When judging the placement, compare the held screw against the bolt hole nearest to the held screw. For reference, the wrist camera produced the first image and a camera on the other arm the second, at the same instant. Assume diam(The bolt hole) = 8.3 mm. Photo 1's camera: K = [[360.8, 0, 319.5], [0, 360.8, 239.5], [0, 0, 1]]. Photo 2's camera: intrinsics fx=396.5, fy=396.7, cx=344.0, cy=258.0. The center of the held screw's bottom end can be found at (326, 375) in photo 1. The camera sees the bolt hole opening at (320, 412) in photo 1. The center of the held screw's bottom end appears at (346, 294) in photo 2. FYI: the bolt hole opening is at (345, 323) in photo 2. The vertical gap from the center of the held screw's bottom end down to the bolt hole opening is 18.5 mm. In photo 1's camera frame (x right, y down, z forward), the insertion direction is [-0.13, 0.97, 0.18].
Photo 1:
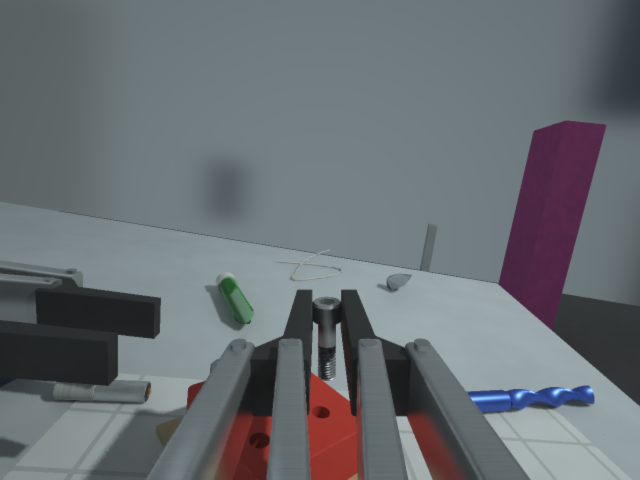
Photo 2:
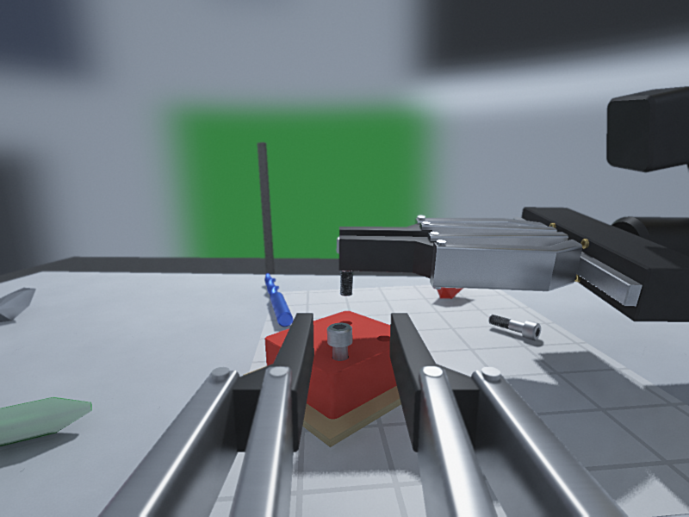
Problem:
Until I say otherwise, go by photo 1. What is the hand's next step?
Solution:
Tilt the held screw's rear end 7 deg right and 3 deg to the far side, pivoting on its leading end. Move the held screw 1.0 mm to the far side. Then push it straight in.
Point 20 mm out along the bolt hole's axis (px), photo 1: (326, 371)
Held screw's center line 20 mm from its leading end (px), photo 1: (326, 333)
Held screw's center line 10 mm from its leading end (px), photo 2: (346, 278)
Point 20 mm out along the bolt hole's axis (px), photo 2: (344, 291)
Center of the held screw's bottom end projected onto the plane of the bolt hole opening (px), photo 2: (347, 323)
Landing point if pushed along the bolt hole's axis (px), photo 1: (321, 413)
